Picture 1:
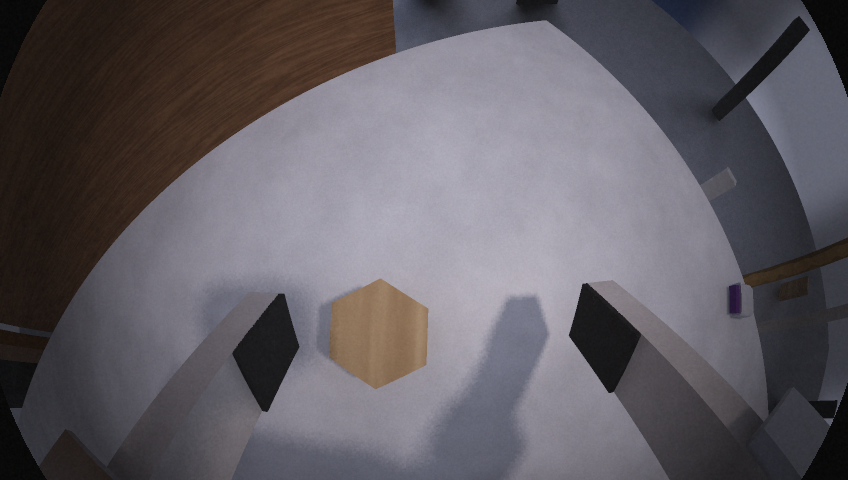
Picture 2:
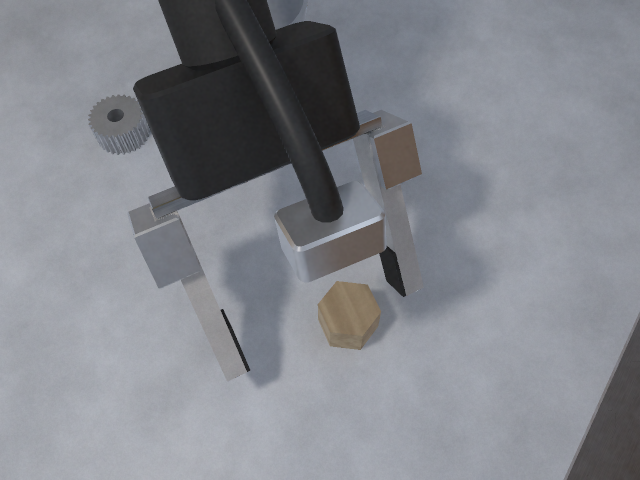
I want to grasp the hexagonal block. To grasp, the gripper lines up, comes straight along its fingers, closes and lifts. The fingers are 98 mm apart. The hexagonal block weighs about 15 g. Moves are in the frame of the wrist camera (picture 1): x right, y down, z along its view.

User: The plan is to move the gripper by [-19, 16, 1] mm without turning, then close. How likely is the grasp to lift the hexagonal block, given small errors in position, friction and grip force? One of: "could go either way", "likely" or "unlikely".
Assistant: could go either way

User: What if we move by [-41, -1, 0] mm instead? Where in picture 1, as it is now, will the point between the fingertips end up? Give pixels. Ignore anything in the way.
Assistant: [313, 317]
